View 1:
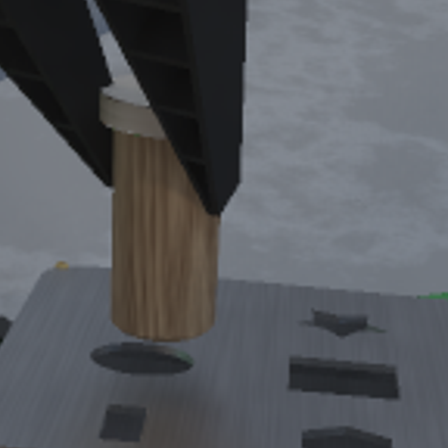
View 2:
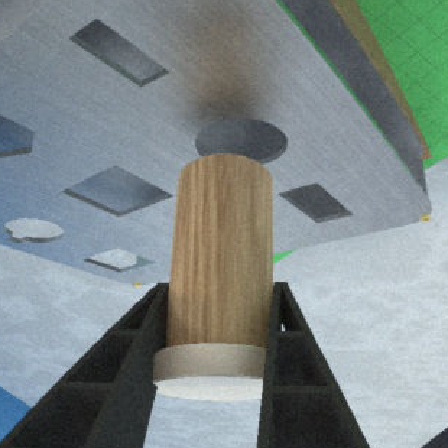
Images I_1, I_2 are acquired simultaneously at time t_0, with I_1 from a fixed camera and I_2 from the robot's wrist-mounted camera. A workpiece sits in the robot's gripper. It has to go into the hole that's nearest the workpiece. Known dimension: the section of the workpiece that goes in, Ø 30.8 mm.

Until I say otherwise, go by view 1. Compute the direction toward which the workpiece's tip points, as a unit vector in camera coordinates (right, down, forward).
[-0.06, 0.89, 0.44]

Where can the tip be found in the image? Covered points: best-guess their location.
(162, 324)

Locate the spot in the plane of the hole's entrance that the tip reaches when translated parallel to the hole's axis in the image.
(160, 361)

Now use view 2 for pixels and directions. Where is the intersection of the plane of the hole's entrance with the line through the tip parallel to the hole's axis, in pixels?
(226, 147)

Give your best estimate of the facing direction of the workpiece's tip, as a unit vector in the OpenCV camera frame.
[-0.03, -0.95, 0.31]

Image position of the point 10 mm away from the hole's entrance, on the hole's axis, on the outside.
(241, 170)

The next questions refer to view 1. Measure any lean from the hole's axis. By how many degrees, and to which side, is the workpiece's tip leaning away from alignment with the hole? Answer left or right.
2 degrees, right

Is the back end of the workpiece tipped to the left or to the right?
left

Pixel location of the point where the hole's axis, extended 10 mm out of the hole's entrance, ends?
(145, 326)

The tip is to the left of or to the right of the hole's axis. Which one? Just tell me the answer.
Right

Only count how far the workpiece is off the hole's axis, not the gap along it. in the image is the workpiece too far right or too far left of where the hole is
too far right

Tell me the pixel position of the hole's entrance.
(142, 358)

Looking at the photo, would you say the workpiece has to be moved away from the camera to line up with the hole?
Yes

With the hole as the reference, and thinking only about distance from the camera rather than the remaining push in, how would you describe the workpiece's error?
Closer to the camera than the target

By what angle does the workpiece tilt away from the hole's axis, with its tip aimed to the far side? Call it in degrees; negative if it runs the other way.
5

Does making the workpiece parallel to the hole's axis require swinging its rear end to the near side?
No

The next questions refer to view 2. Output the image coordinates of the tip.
(225, 177)

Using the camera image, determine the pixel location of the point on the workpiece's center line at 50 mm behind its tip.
(220, 323)

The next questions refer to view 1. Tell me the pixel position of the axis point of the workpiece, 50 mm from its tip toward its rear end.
(168, 158)

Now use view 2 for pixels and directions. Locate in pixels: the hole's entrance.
(241, 144)

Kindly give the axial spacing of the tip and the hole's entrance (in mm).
11 mm
